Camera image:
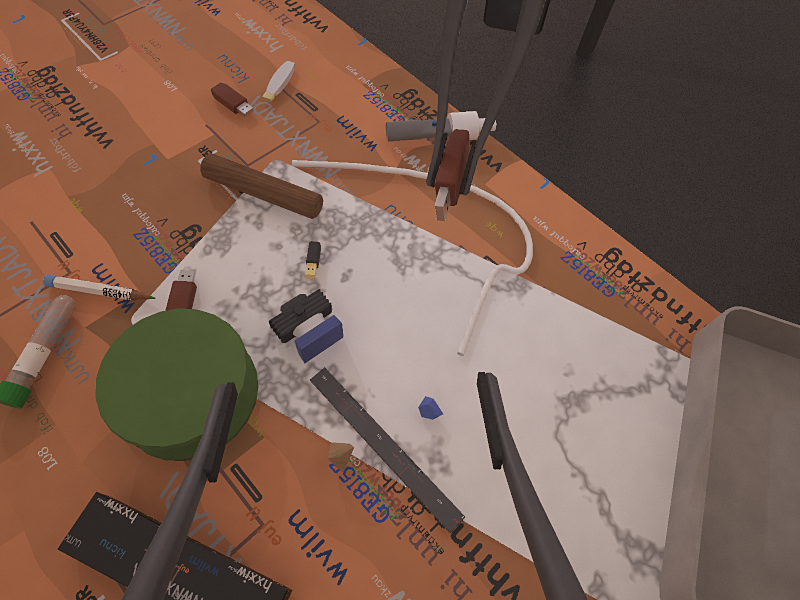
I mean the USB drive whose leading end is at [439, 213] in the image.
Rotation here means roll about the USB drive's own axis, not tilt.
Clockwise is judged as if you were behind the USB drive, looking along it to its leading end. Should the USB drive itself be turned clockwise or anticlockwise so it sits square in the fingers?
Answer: Anticlockwise
